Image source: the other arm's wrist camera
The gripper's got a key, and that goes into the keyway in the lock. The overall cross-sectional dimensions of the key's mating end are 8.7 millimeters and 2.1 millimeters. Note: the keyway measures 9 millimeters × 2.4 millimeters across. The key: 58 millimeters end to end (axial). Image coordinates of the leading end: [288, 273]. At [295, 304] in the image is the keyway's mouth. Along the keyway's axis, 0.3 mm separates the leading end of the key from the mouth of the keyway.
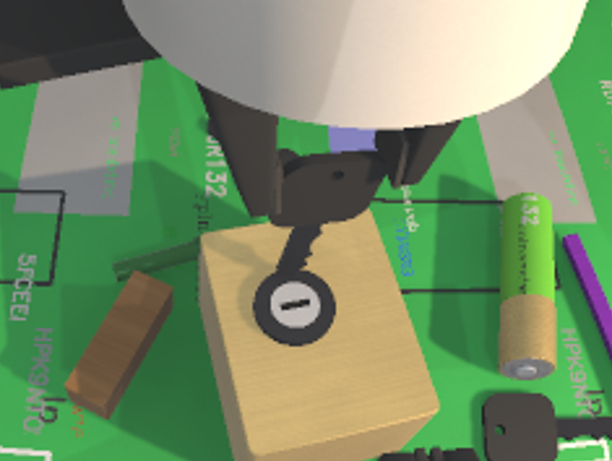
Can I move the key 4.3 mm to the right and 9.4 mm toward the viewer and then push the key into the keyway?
Not yet. Tilt the key's rear end 6° to the left and 2° toward the viewer, pivoting on its leading end. Then make that move, and push it straight in.
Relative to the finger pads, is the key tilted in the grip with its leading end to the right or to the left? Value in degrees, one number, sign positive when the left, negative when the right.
11
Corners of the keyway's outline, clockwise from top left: [279, 303], [308, 298], [310, 305], [281, 310]
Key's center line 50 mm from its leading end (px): [332, 176]
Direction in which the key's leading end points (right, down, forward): [-0.13, 0.59, 0.79]
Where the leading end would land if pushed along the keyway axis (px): [288, 273]
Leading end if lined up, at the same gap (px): [295, 304]
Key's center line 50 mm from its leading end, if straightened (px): [311, 176]
